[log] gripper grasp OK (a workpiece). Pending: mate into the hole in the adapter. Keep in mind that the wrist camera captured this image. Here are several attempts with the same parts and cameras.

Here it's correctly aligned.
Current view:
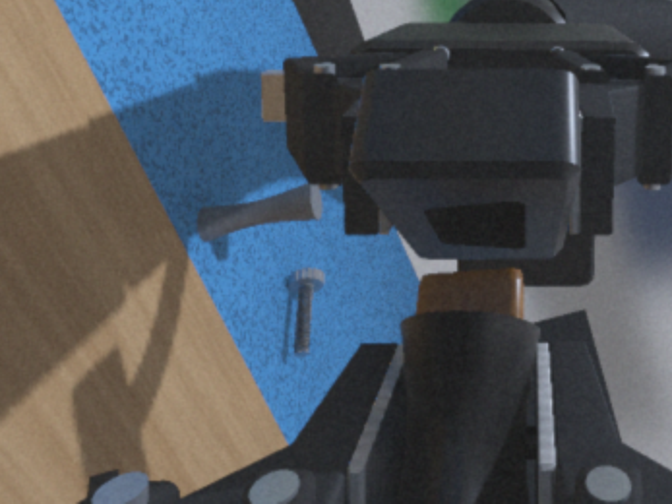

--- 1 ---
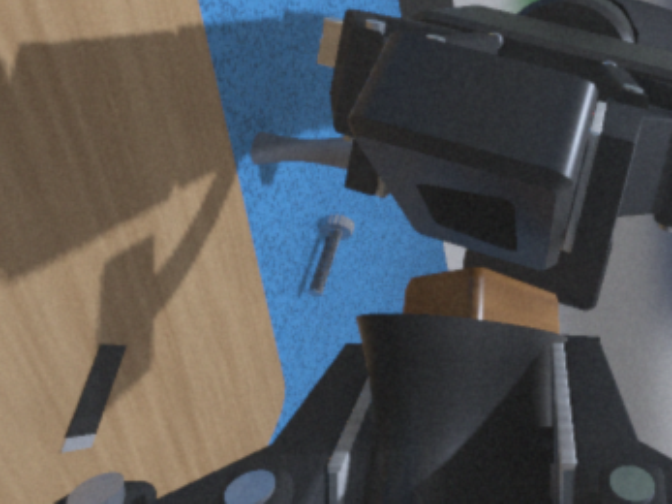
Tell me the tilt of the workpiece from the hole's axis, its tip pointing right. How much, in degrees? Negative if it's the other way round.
-16
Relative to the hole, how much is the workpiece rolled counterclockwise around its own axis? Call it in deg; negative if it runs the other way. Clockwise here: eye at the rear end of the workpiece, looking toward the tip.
23
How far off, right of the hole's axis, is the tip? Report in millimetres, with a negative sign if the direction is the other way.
5.6
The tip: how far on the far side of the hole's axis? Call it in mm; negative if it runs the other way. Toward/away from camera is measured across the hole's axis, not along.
3.0
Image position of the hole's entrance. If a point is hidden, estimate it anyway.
(470, 218)
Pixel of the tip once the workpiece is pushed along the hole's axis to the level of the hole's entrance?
(499, 231)
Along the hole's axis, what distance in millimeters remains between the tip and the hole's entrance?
9.2 mm

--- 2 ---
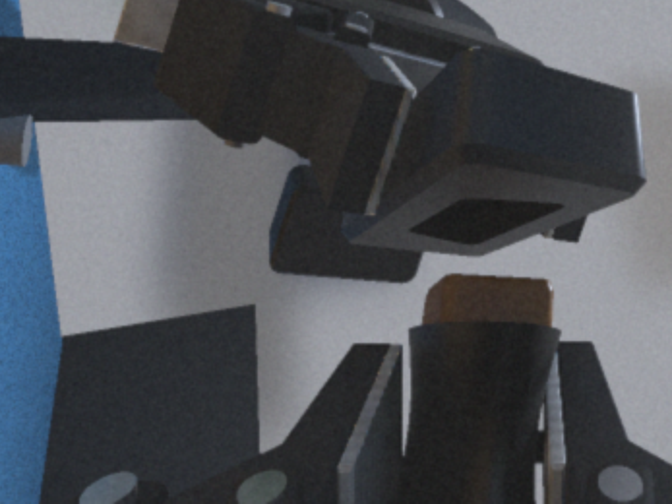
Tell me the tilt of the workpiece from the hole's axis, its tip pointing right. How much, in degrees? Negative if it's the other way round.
3
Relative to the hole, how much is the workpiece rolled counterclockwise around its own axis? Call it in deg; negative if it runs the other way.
15
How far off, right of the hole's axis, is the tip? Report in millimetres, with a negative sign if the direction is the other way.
1.5
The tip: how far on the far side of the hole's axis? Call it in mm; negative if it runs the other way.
1.5
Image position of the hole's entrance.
(475, 222)
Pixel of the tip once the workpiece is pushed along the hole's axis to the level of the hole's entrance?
(484, 224)
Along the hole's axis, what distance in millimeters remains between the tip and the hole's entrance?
10.1 mm

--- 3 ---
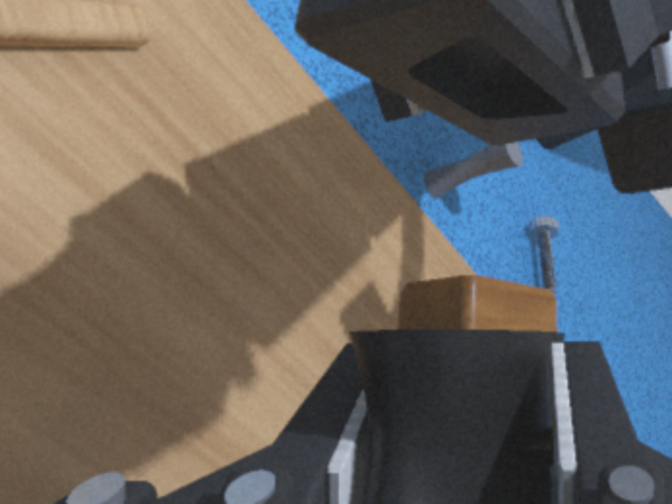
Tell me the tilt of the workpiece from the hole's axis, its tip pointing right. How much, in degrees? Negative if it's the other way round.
0
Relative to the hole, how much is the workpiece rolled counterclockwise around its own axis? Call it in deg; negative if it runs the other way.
-3
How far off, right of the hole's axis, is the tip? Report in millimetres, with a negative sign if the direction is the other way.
-0.9
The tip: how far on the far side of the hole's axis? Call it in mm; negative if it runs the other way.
13.8
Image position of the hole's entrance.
(487, 88)
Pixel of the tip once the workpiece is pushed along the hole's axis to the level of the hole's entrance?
(482, 118)
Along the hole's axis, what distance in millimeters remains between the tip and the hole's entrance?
29.6 mm

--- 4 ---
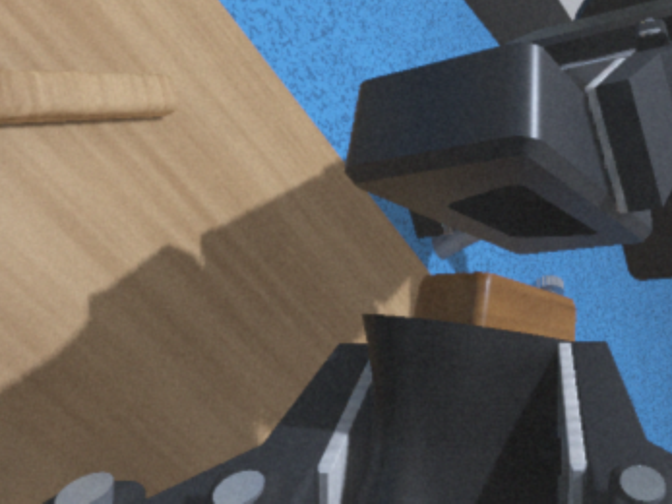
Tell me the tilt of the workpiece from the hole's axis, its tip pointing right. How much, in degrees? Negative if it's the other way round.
5
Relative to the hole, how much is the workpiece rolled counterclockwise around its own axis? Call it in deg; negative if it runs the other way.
1
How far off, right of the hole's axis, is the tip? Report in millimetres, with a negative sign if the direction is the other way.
-3.9
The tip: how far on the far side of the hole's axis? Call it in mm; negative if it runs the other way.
2.3
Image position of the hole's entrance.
(522, 217)
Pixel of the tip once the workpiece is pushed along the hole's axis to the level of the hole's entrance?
(500, 221)
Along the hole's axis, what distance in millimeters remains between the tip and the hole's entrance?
10.8 mm

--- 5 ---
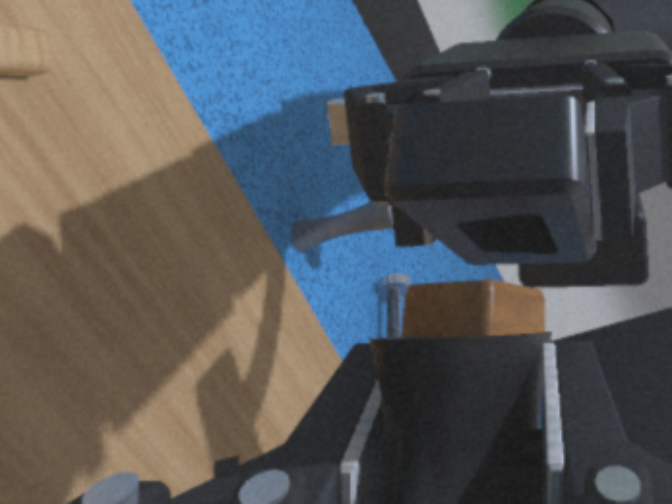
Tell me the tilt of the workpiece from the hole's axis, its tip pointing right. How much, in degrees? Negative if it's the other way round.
-1
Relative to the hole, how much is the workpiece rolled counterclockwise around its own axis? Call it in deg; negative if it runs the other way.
6
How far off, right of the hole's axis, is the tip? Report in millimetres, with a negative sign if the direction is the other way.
-5.5
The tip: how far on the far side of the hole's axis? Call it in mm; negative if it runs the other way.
-14.1
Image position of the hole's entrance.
(510, 237)
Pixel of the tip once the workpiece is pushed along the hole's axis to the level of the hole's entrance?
(481, 218)
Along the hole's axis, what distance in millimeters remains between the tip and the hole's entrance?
11.1 mm

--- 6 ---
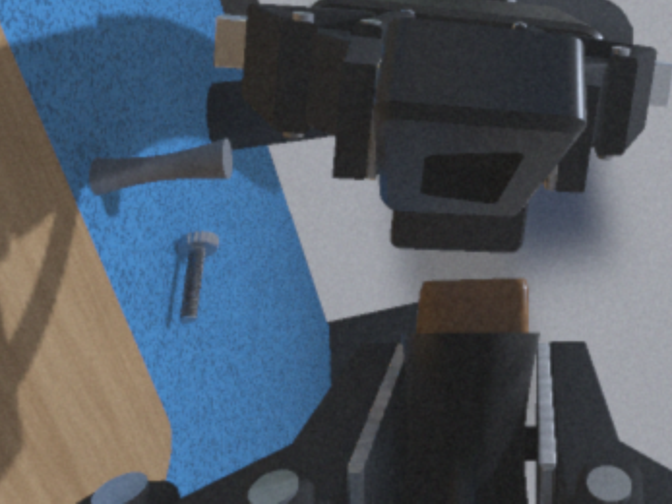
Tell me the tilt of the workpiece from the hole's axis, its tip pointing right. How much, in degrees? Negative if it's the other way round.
-1
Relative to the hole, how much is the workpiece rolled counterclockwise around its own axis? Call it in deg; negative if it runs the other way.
6
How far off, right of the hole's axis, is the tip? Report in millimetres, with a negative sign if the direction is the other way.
2.3
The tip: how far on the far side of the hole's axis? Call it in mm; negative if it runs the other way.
-4.0
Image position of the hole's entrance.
(466, 179)
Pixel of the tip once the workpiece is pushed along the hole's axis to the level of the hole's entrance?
(479, 173)
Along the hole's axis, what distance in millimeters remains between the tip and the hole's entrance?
19.1 mm

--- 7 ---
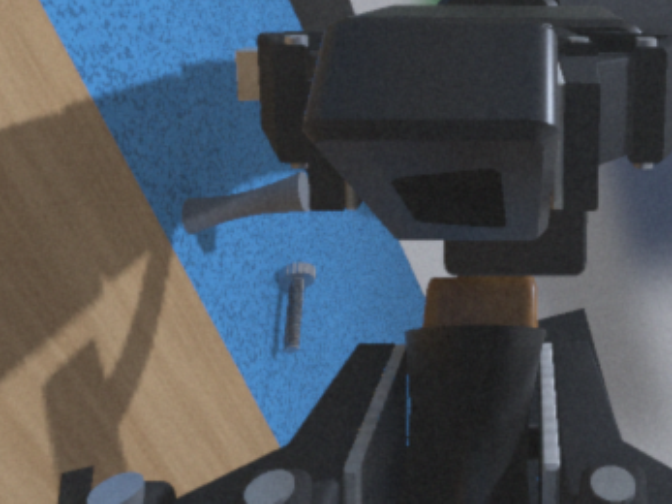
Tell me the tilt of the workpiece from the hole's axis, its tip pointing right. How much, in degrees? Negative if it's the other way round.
0
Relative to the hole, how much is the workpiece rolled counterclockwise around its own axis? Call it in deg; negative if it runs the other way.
-9
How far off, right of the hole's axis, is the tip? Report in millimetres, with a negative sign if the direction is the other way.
4.2
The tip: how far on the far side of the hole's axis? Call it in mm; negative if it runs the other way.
8.3
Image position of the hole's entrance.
(454, 202)
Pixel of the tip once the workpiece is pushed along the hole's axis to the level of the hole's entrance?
(478, 216)
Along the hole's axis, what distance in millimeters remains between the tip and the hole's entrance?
11.4 mm
